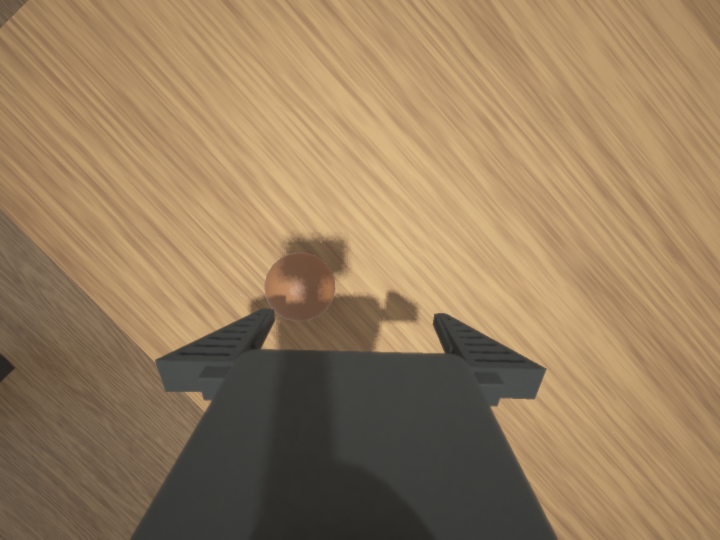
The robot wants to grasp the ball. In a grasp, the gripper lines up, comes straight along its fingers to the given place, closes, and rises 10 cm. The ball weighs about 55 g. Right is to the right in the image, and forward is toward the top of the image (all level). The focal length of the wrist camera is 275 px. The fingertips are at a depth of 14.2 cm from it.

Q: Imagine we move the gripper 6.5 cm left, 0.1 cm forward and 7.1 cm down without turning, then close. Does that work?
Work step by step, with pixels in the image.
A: Open fingertips: (216, 292) and (323, 295)
Their height above the table: 4.0 cm
Way in: a finger hits the ball at (322, 300).
Answer: No
